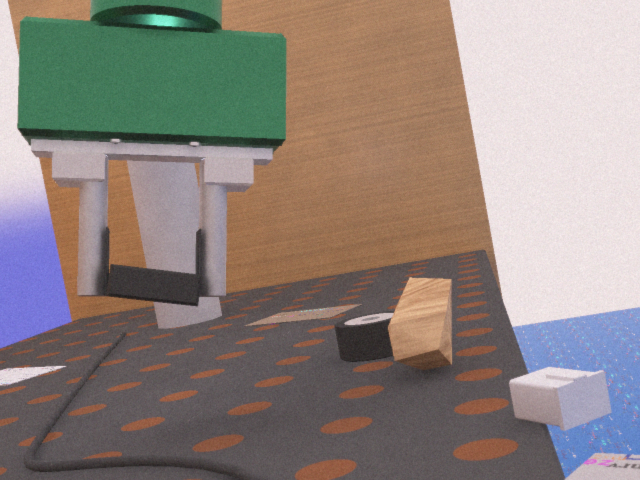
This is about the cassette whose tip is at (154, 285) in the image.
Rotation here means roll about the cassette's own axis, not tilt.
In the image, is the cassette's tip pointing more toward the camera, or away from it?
toward
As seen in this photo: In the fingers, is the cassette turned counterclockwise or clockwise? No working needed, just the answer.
clockwise
